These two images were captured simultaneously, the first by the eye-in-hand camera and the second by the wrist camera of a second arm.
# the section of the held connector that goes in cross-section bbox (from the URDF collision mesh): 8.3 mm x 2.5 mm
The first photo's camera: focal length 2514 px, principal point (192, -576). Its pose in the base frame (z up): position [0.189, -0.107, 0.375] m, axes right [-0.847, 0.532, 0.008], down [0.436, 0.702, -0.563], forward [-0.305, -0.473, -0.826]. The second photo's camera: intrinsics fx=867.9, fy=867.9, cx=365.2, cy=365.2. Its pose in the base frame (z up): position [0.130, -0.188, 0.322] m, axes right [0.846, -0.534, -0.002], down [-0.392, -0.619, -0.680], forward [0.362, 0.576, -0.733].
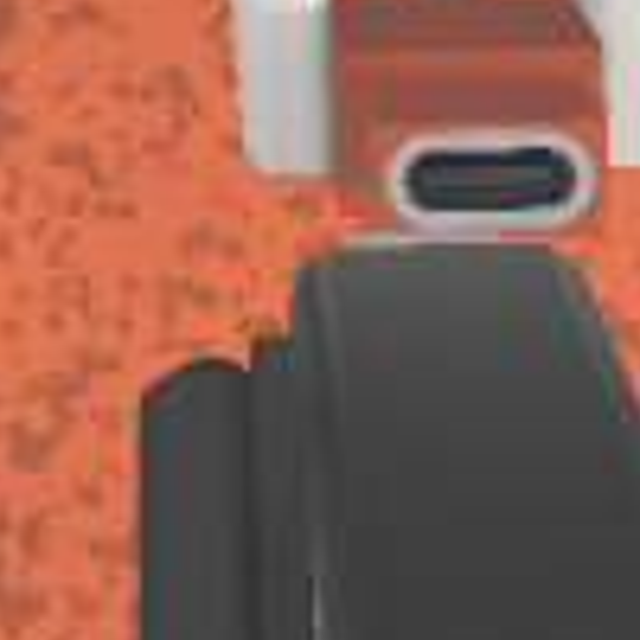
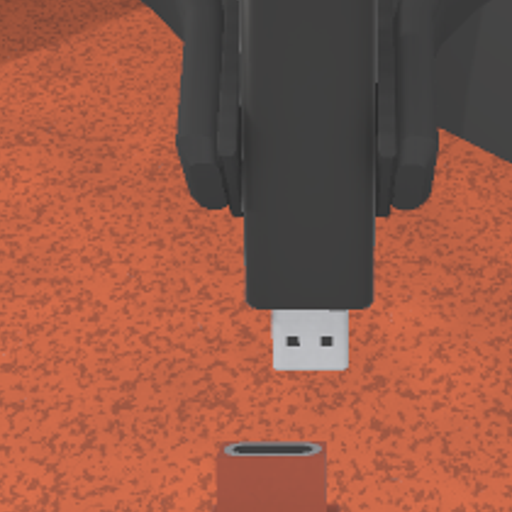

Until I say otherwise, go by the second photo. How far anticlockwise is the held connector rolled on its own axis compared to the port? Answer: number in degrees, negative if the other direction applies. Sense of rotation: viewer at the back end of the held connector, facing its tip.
0.0

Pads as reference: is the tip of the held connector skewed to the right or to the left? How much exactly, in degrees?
0.0 degrees

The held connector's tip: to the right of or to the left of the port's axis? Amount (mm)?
right, 4.3 mm

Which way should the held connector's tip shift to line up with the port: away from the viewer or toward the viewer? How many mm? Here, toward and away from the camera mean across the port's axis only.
toward, 0.6 mm

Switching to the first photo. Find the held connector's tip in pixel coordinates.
(425, 257)

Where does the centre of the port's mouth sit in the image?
(490, 179)

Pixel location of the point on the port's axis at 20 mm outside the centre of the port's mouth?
(543, 323)

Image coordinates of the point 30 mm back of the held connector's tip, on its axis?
(499, 543)

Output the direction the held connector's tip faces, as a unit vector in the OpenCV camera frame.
[0.00, -0.02, 1.00]

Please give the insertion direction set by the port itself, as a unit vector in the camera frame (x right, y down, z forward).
[0.00, -0.02, 1.00]

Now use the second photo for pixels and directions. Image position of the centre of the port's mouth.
(272, 449)

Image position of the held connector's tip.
(310, 369)

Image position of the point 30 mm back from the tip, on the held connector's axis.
(308, 85)

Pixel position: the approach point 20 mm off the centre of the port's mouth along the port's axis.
(269, 269)

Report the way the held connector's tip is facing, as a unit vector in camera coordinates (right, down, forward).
[-0.01, 0.98, 0.20]

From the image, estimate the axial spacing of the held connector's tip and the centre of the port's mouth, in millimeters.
9.0 mm

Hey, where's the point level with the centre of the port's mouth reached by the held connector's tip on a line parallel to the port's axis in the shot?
(311, 447)

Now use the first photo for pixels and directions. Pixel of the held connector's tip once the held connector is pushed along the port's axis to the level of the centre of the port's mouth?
(409, 197)
